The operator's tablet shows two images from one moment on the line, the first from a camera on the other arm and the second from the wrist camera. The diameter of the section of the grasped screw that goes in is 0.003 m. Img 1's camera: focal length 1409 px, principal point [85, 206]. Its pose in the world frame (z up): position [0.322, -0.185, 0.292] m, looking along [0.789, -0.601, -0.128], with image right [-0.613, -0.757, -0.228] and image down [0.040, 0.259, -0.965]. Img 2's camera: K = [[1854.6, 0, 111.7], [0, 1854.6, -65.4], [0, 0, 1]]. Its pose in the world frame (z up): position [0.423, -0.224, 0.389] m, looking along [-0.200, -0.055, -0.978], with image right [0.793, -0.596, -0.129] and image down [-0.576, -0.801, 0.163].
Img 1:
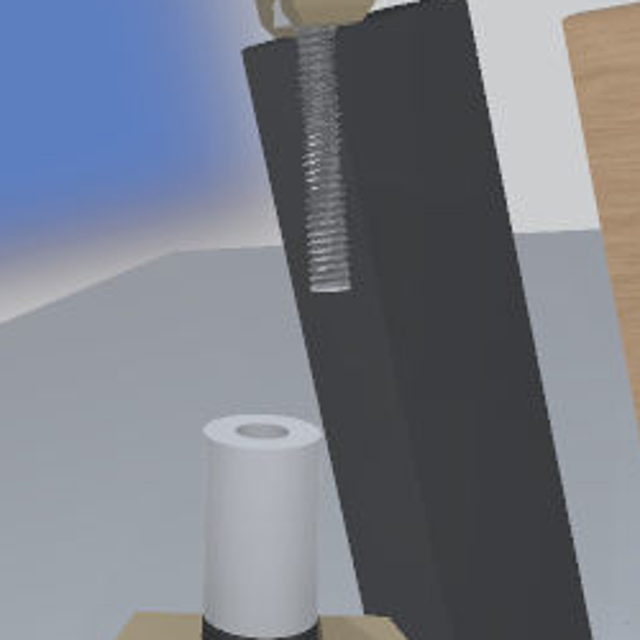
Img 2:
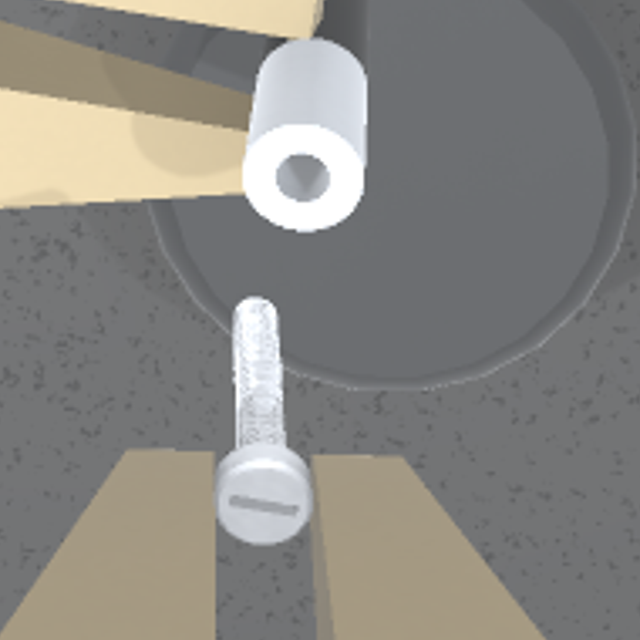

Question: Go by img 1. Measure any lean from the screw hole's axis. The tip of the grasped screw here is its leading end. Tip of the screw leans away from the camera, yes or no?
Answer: No
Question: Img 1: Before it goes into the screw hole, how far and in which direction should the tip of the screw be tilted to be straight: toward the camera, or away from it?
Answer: 4.7° away from the camera
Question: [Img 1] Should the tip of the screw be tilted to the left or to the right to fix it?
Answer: The tip should be tilted to the left.
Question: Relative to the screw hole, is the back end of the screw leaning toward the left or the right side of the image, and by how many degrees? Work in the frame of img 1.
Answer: Toward the left side, 4.3 degrees
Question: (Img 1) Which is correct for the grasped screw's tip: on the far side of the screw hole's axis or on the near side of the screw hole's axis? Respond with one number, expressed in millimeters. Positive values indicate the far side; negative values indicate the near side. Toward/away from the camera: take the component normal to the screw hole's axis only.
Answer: -1.7
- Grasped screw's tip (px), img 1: [330, 289]
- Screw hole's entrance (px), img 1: [262, 431]
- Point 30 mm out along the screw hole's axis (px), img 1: [267, 25]
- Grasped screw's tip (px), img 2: [255, 315]
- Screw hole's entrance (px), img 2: [302, 178]
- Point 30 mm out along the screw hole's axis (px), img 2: [276, 439]
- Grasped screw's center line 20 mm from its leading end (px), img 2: [263, 496]
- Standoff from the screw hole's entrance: 11.2 mm
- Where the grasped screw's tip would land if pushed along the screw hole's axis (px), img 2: [266, 228]
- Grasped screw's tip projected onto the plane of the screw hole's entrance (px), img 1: [327, 440]
